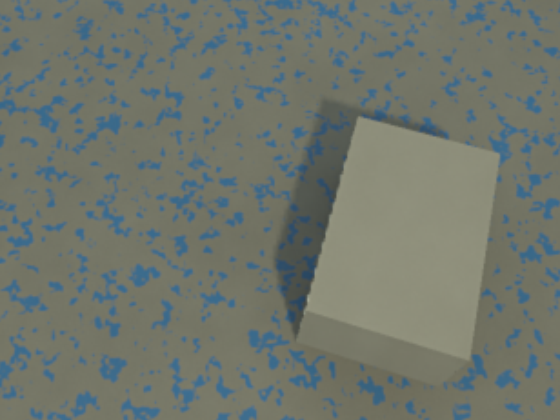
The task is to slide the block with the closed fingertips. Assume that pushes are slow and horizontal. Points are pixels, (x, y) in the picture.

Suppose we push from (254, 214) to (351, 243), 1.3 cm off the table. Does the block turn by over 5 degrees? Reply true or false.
false
